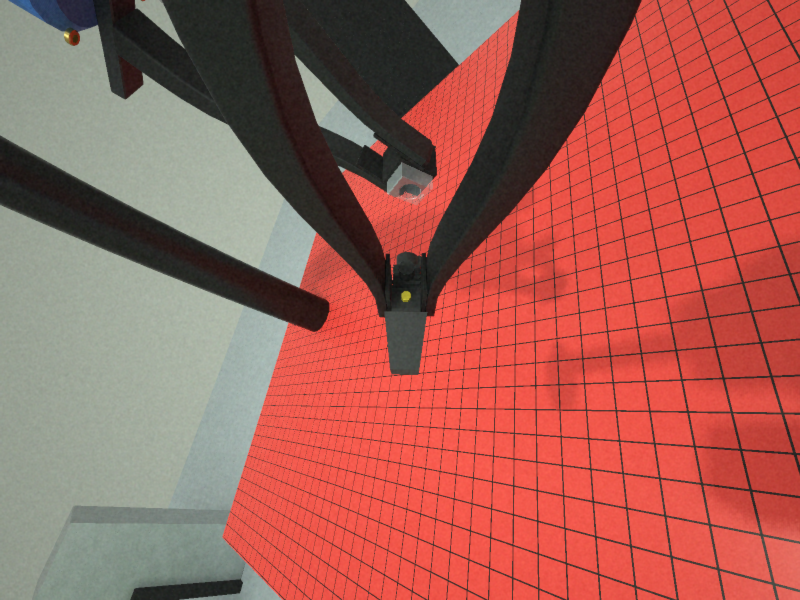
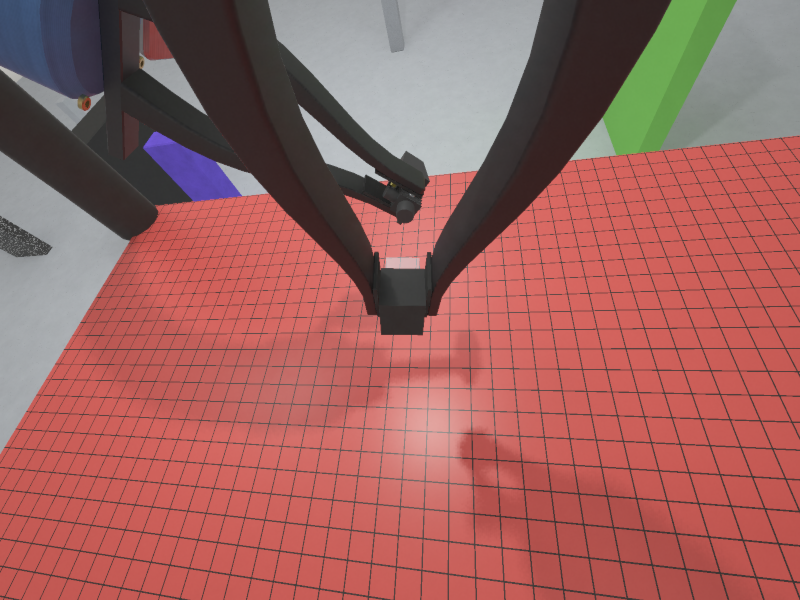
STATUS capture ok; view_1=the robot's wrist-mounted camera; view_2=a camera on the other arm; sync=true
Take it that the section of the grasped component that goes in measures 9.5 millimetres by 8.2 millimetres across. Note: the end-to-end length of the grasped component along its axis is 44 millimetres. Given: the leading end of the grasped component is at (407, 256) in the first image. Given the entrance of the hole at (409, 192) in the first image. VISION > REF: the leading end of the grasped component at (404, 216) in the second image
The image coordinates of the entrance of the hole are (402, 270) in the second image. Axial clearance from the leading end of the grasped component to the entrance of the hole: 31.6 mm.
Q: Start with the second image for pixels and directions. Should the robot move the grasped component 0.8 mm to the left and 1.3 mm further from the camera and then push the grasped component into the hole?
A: Not yet. Swing the grasped component's tail end 3.2° to the left, pivoting on its tip. Roll it 31.9° clockwise, as seen from its tail end. Then make that move, and push it straight in.
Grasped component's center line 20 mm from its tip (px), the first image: (406, 305)
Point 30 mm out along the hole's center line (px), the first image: (411, 253)
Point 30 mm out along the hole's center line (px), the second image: (403, 221)
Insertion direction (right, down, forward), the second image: [-0.01, 0.79, -0.62]
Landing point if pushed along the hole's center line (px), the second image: (404, 268)
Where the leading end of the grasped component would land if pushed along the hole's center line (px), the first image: (406, 191)

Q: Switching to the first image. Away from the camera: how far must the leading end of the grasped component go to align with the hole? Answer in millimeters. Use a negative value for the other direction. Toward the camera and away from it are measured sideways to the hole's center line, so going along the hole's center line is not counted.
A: 0.1
